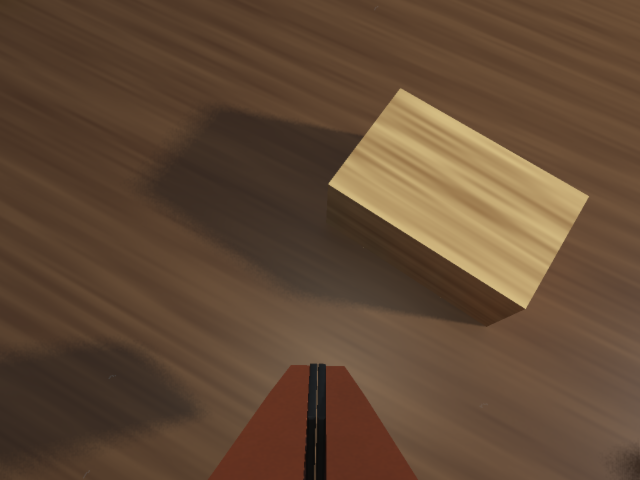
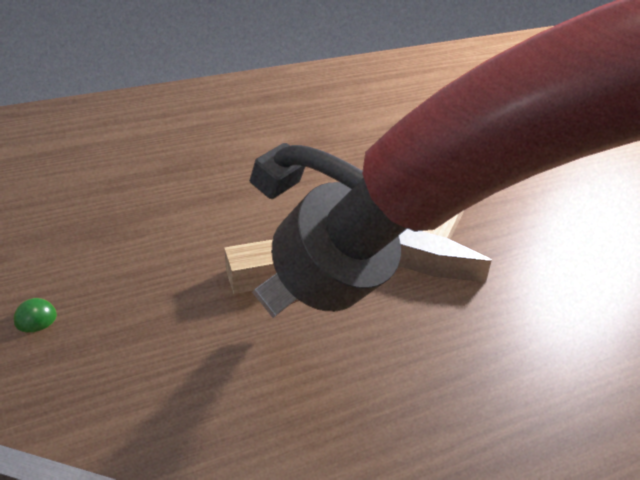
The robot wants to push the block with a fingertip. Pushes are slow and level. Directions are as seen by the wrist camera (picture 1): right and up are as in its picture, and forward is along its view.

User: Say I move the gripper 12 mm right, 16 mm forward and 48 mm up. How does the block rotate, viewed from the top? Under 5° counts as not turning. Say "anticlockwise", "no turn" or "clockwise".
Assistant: clockwise

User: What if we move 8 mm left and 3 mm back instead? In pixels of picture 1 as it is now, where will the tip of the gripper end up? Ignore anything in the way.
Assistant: (280, 403)
